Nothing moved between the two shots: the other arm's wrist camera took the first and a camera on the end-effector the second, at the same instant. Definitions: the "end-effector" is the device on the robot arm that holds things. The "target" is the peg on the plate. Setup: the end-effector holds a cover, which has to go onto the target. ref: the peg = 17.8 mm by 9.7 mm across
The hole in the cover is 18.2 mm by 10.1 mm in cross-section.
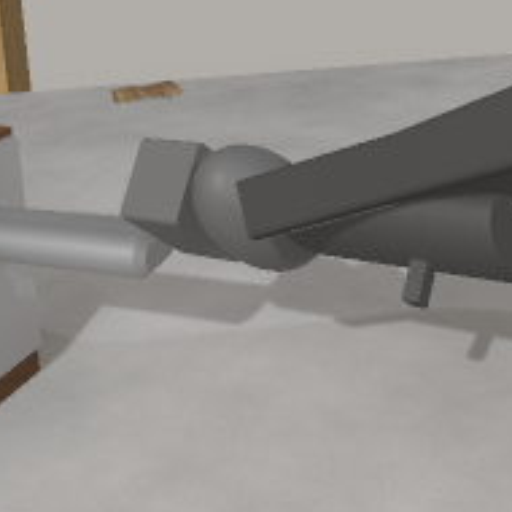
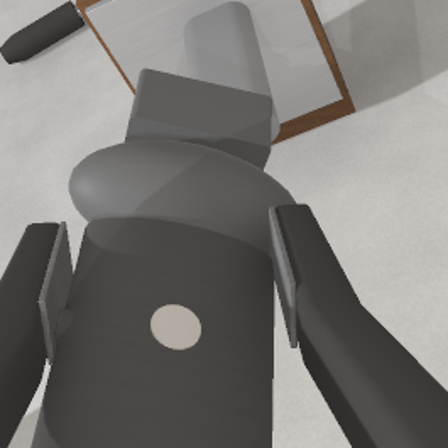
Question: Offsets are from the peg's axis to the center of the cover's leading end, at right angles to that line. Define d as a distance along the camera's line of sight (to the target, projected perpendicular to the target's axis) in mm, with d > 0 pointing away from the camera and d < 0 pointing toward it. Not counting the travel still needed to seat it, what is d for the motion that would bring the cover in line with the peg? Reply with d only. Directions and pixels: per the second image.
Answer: 12.2

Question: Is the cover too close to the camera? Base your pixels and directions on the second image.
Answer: Yes.

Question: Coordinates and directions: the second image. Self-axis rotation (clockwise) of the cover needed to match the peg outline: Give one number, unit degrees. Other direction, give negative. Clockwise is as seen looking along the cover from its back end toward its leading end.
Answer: -37.3

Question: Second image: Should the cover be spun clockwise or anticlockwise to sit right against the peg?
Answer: anticlockwise

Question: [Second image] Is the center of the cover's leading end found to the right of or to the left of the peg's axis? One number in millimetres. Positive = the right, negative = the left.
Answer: -7.4

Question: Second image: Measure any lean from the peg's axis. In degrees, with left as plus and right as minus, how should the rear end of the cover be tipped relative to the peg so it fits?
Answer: -9.9°

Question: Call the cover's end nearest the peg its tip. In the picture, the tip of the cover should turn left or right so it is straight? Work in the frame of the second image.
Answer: left

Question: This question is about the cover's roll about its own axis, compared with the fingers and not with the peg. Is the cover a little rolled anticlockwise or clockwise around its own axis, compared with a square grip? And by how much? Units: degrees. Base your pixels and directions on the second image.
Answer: Clockwise, 15.6°

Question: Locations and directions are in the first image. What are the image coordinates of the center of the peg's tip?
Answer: (160, 250)

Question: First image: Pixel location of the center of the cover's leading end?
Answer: (163, 196)

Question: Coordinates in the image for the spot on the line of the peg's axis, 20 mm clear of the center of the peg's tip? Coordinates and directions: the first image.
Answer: (246, 260)

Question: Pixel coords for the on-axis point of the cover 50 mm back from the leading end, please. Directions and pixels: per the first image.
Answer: (386, 225)

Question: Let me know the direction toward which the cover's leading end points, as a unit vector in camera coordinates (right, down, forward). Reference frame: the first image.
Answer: [-0.74, -0.07, 0.66]

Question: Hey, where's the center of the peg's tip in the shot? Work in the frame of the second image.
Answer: (240, 142)

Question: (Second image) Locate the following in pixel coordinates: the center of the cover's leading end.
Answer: (197, 115)

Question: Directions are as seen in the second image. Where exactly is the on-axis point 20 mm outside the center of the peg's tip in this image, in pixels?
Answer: (253, 210)

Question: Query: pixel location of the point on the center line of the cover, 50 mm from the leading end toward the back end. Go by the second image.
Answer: (169, 333)

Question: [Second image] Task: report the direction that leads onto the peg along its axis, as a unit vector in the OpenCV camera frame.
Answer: [-0.06, -0.65, 0.76]

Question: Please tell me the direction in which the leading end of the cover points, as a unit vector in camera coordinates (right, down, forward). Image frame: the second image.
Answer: [0.11, -0.68, 0.72]

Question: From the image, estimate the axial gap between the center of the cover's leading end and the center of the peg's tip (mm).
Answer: 3.9 mm

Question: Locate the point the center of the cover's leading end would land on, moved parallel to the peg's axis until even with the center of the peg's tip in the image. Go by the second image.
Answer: (196, 102)

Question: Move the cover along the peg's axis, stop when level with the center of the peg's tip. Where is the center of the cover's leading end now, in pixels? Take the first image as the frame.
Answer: (146, 195)

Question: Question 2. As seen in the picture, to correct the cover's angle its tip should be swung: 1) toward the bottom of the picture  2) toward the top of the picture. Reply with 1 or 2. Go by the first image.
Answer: 1
